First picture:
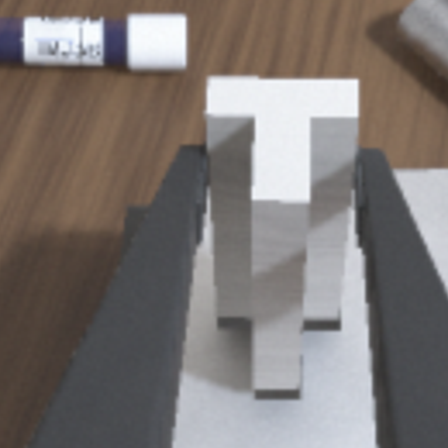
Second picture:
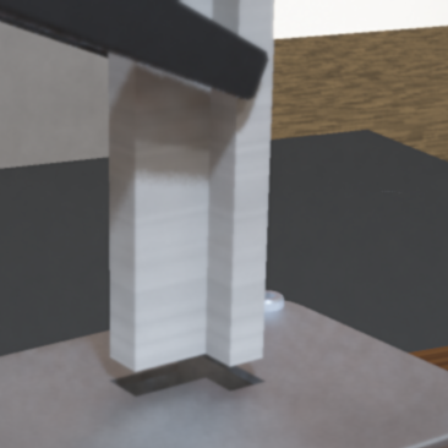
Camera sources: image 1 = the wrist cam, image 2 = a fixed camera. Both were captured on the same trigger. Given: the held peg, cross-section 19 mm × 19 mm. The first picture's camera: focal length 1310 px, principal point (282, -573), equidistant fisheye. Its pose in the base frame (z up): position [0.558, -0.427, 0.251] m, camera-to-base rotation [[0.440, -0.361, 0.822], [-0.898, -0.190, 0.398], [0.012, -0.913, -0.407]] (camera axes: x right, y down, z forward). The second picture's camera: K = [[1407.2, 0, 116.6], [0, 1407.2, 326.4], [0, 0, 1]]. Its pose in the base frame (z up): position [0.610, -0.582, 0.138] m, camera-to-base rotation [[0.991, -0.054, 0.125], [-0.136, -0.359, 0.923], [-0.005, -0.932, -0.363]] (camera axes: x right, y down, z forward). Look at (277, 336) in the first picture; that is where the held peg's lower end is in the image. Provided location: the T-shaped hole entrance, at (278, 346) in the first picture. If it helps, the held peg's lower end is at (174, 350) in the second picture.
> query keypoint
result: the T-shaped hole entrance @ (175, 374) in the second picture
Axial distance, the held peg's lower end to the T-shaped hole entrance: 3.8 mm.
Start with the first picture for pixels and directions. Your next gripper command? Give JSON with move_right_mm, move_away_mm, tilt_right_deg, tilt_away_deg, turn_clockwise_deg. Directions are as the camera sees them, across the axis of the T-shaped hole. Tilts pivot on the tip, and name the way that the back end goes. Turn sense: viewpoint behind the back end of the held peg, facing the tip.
{"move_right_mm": 0.2, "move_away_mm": 0.1, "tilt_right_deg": 0, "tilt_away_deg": 0, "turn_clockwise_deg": 0}
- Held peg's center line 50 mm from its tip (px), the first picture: (281, 169)
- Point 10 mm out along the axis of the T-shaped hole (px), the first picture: (279, 319)
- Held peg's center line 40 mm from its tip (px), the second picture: (177, 91)
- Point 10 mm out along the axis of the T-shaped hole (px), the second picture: (176, 313)
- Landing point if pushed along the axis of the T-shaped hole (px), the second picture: (174, 373)
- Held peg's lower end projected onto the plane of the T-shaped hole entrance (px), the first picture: (277, 346)
